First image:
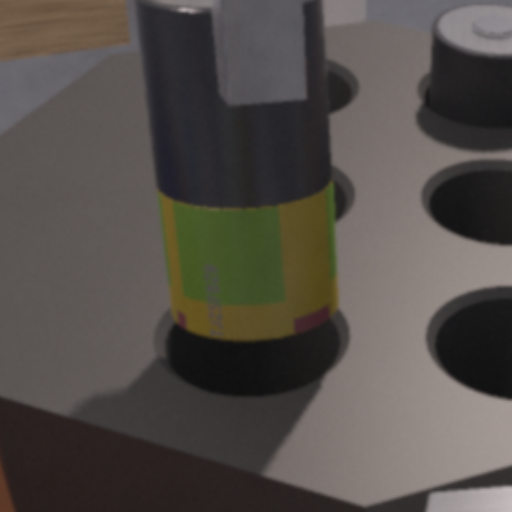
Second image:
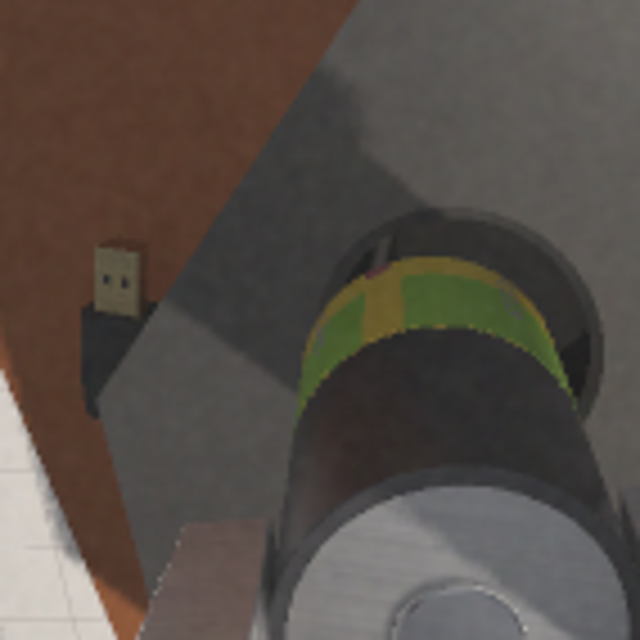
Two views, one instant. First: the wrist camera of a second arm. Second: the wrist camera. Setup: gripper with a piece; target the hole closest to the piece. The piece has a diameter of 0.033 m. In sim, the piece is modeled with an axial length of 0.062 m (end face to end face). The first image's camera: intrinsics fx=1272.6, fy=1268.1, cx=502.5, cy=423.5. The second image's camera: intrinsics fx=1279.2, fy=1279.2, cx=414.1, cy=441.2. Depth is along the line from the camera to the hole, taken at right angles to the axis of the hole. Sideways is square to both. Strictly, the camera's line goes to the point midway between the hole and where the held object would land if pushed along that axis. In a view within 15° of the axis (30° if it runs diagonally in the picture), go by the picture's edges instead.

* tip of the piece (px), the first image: (256, 306)
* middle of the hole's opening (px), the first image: (253, 334)
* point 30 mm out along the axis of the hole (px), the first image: (244, 210)
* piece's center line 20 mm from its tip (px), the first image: (248, 211)
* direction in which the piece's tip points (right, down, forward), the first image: [-0.01, 0.88, 0.48]
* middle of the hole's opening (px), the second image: (456, 351)
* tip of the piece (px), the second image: (429, 378)
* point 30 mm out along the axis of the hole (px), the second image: (412, 440)
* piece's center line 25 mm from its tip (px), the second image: (438, 461)
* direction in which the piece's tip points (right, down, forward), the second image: [-0.03, -0.42, 0.91]
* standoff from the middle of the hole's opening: 8.6 mm
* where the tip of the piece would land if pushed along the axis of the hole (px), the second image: (441, 355)
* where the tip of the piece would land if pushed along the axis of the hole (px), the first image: (258, 340)

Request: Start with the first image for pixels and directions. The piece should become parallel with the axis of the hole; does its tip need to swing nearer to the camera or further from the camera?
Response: further

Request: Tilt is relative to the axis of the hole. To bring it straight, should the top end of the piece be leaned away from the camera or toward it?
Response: Lean it 13 degrees toward the camera.

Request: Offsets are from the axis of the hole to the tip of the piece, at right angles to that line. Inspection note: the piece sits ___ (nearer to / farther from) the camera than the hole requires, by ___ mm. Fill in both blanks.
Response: Nearer to, 2.0 mm

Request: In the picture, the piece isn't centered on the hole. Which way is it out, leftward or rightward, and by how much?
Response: Rightward, 1.0 mm

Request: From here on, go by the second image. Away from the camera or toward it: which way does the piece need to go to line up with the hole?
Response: toward

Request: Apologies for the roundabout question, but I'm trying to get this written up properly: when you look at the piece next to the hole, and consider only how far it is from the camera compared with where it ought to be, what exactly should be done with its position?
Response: Move it closer to the camera
